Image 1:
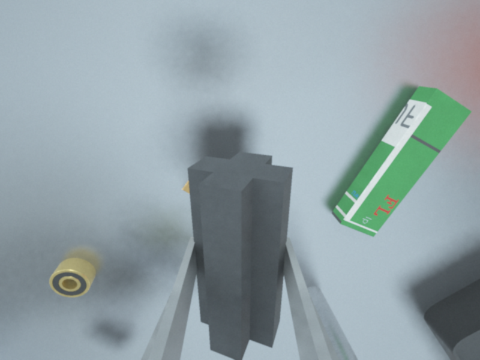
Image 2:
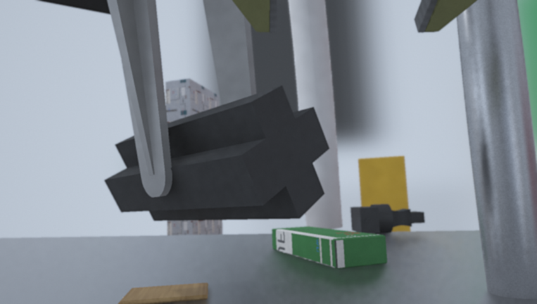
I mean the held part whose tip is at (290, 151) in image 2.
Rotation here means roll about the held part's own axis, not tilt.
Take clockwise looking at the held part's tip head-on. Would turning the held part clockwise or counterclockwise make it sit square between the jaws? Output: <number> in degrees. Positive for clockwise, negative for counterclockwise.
21
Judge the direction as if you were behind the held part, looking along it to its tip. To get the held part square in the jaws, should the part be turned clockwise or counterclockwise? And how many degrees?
21 deg counterclockwise
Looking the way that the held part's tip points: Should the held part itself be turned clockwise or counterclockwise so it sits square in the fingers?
counterclockwise
